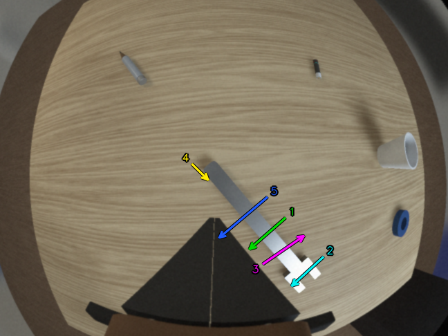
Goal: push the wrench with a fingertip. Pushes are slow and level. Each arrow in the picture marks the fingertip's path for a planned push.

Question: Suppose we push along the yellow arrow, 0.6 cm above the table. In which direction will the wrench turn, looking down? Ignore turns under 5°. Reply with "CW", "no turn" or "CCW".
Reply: no turn
